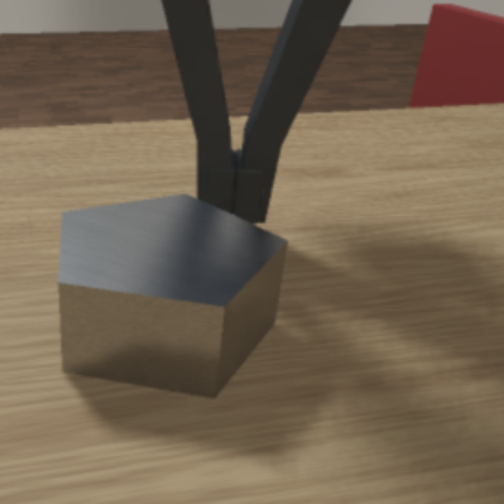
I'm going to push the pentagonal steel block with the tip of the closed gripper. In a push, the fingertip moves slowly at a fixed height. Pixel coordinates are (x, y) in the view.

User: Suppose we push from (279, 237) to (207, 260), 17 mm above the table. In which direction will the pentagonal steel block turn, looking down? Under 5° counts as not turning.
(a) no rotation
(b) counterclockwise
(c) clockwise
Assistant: a
